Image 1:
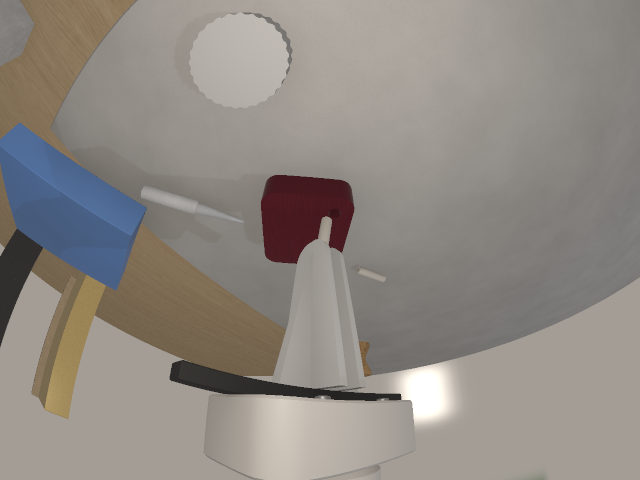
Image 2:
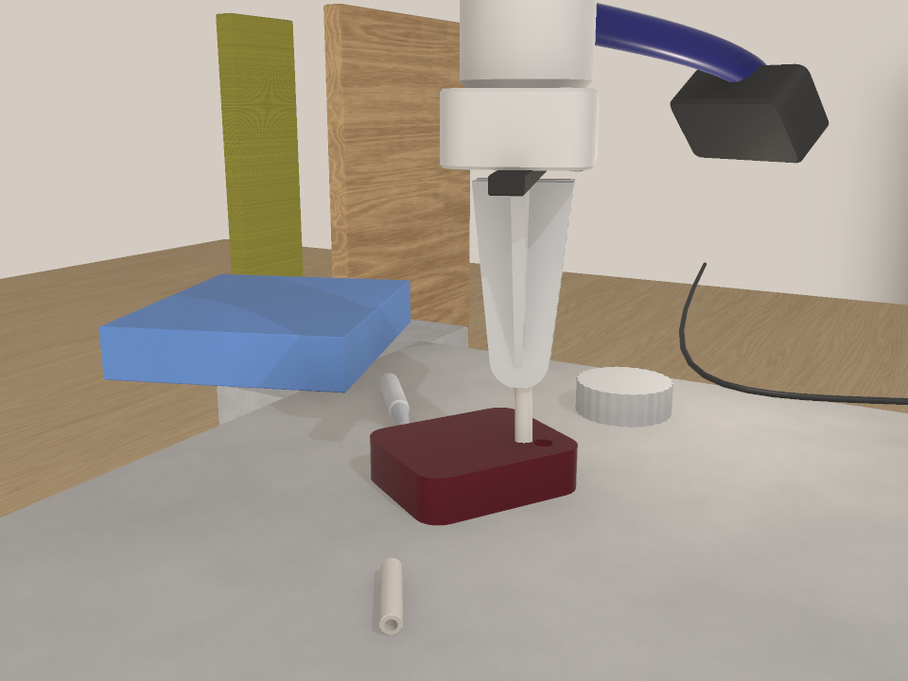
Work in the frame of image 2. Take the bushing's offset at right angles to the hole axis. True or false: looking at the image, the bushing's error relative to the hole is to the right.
False
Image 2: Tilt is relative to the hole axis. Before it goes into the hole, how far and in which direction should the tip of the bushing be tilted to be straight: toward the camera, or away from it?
8° away from the camera
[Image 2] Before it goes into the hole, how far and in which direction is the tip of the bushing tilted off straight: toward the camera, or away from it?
8° toward the camera
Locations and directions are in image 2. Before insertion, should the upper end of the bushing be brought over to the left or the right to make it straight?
right
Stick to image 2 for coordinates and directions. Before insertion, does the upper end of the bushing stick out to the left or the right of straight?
left
